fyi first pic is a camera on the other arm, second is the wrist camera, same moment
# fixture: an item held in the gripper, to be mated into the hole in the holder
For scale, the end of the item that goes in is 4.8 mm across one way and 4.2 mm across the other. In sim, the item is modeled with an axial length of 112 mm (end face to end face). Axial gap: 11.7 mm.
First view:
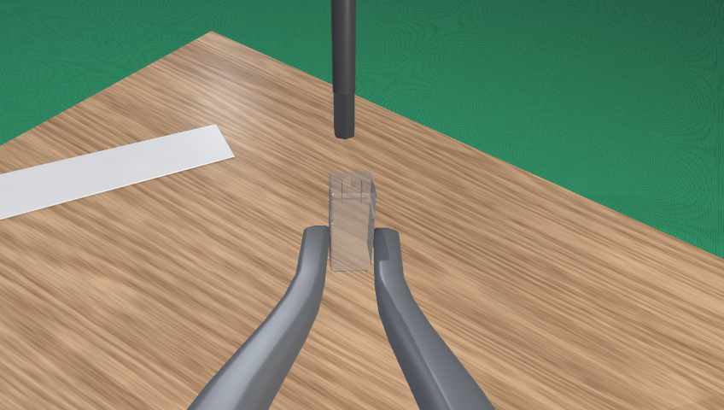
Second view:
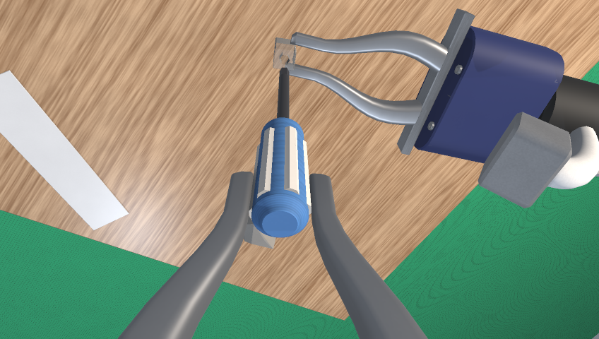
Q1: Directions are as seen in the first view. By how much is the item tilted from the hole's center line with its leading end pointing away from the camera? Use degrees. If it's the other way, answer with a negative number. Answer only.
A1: -1
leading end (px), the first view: (344, 135)
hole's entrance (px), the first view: (352, 181)
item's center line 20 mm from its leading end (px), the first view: (343, 40)
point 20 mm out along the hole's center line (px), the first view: (354, 99)
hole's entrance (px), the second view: (284, 60)
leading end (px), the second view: (284, 71)
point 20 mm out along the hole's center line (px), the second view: (284, 72)
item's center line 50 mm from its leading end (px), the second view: (283, 116)
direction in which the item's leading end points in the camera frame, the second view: [-0.03, -0.58, 0.81]
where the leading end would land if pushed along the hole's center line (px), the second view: (284, 63)
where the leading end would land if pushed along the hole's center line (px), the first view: (343, 182)
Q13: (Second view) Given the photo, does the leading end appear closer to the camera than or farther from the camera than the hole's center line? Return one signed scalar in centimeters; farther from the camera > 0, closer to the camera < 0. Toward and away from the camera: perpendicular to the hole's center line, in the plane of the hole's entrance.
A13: 0.2
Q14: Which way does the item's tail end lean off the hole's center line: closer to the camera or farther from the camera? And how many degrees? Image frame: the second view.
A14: farther, 1 degree
